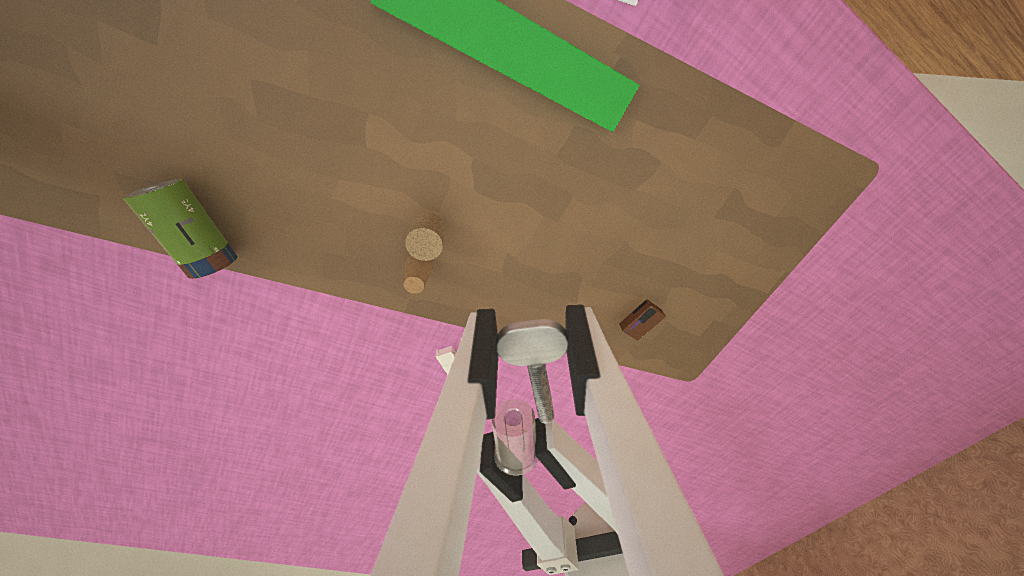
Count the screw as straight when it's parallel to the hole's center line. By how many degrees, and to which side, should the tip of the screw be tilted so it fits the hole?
6° to the left
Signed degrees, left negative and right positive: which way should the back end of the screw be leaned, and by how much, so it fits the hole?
+6°
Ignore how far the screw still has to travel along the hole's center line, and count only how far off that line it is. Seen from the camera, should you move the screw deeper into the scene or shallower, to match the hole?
Deeper
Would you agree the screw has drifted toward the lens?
Yes
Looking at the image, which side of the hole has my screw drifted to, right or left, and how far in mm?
Right, 12 mm
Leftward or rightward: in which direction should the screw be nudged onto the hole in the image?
Leftward
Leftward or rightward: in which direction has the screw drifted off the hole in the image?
Rightward
